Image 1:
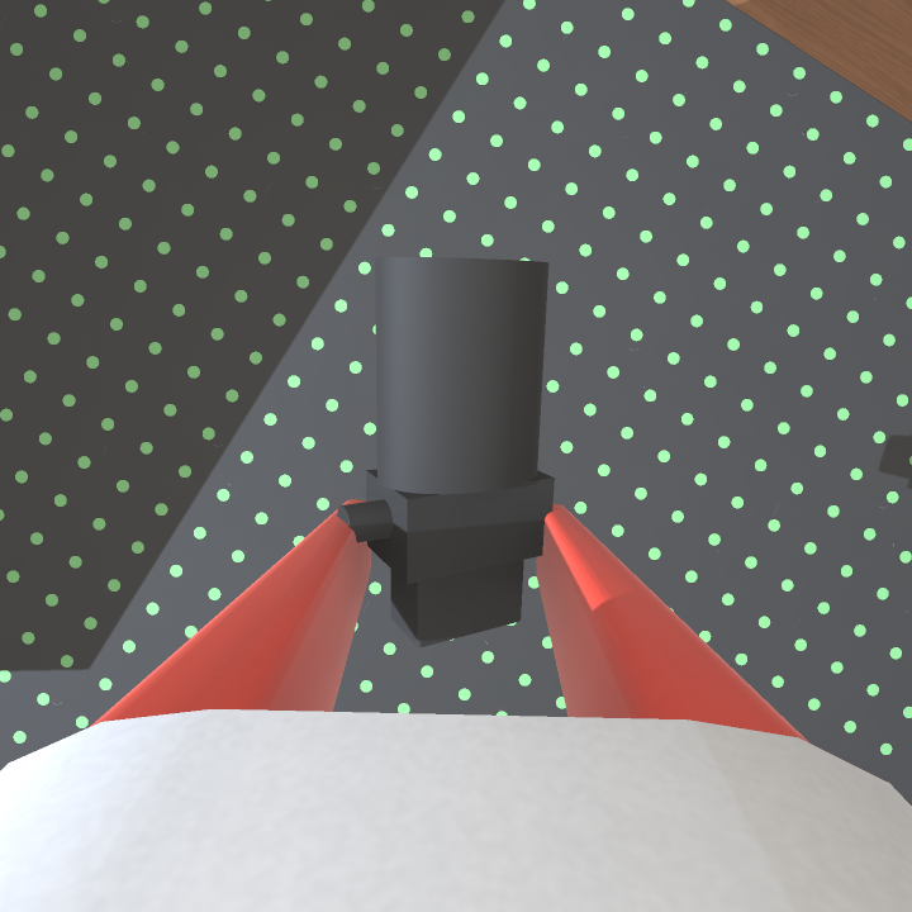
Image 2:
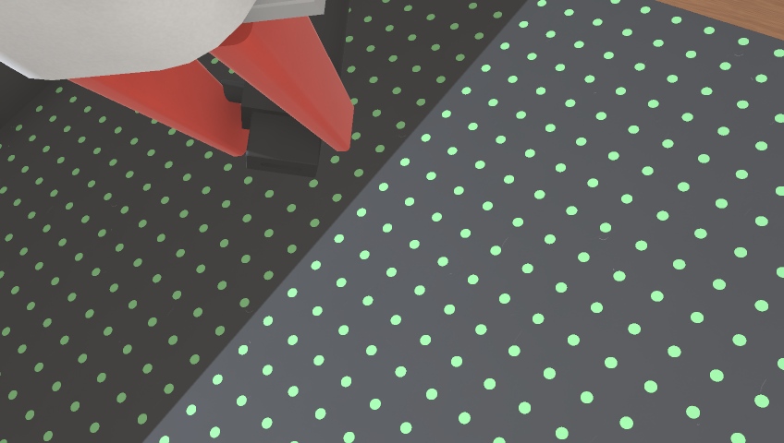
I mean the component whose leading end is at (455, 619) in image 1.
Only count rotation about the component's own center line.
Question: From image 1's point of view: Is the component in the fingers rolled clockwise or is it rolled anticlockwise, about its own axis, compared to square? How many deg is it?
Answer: Anticlockwise, 29°

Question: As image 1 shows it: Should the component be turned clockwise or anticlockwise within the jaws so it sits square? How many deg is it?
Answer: Clockwise, 29°
